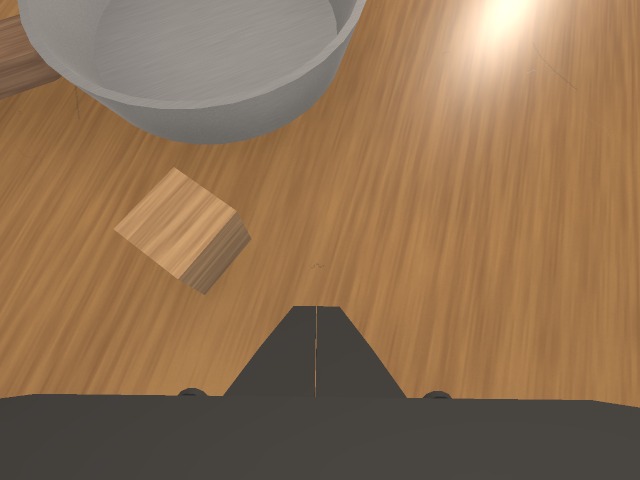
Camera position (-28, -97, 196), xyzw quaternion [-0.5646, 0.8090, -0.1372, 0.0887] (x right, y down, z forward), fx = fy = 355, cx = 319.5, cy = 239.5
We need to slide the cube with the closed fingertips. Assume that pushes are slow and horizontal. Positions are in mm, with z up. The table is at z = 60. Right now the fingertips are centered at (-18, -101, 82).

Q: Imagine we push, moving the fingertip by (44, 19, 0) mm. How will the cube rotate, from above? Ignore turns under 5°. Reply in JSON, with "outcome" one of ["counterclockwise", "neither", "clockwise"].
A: {"outcome": "counterclockwise"}
